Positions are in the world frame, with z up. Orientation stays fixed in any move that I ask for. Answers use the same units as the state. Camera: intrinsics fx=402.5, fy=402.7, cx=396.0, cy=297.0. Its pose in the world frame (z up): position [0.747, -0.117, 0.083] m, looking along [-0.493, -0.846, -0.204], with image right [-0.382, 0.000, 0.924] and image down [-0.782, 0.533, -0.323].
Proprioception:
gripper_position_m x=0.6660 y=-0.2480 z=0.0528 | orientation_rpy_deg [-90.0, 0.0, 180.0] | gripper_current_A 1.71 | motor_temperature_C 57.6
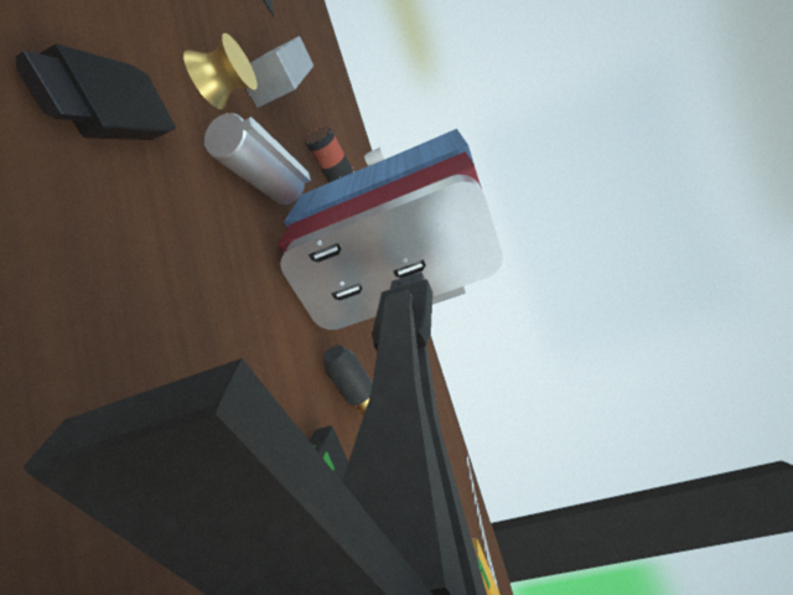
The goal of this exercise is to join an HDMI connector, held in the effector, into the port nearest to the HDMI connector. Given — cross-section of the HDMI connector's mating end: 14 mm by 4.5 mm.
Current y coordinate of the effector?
-0.2480 m
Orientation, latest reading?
[-90.0, 0.0, 180.0]
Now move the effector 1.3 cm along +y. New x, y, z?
x=0.6660 y=-0.2350 z=0.0528
